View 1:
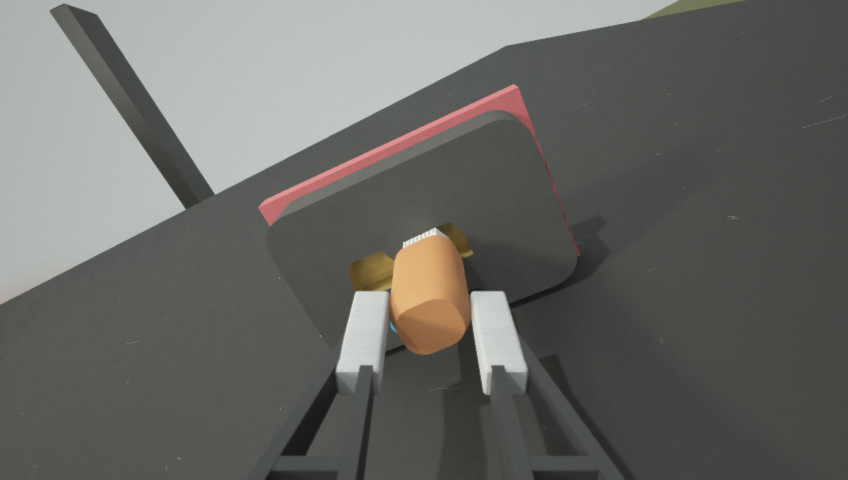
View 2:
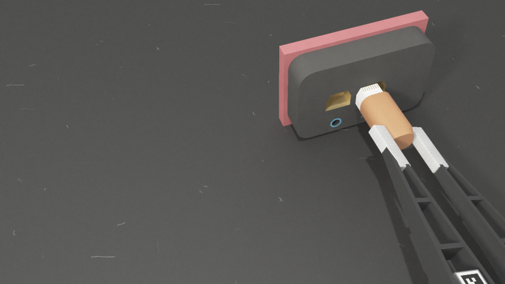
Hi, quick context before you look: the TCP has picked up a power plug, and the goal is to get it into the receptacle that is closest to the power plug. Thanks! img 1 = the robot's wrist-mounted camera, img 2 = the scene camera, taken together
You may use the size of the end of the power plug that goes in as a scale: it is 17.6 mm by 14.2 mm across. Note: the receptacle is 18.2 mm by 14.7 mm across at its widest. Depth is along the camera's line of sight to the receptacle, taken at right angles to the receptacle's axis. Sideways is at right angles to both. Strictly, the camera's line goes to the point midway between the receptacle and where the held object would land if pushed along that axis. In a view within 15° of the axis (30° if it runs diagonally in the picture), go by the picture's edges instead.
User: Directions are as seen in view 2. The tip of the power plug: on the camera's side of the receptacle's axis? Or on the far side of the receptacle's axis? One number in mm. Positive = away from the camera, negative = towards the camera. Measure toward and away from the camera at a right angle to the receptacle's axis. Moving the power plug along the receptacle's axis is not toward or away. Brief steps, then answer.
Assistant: View 2: tip at (367, 92), receptacle at (373, 90)
View 1: tip at (428, 251), receptacle at (441, 246)
Let g be the gap along the axis, d the offset away from view 2's camera, and s the offset to the right in view 2
s ≈ -4.1 mm
In view 2 it looks -1.1 mm out along the axis: 0.81 g + 0.59 d = -1.1
In view 1 it looks -4.6 mm across the axis (right is positive): 0.75 d + 0.66 s = -4.6
Solving: g = 0.5 mm, d = -2.5 mm
Final answer: -2.5
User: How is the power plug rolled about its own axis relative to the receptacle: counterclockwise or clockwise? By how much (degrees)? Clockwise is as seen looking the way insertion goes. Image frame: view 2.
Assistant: Counterclockwise, 2 deg
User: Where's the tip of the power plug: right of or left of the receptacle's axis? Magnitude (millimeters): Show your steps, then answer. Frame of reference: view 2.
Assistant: Tip at (367, 92), receptacle at (373, 90)
Gap along the axis ≈ 0.5 mm
Pushed straight in, it lands at (367, 92)
Its miss has a component of 6.0 px left
Scale that way ≈ 1.48 px/mm
Offset = 6.0 / 1.48 = 4.1 mm
Final answer: Left, 4.1 mm
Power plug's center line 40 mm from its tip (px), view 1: (430, 312)
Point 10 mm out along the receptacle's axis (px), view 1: (442, 258)
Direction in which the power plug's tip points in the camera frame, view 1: [0.00, -0.40, 0.92]
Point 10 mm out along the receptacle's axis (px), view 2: (380, 100)
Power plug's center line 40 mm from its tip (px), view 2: (395, 134)
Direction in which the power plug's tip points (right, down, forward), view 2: [-0.32, -0.72, 0.61]
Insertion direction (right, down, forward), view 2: [-0.32, -0.72, 0.61]
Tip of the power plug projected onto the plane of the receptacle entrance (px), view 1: (428, 251)
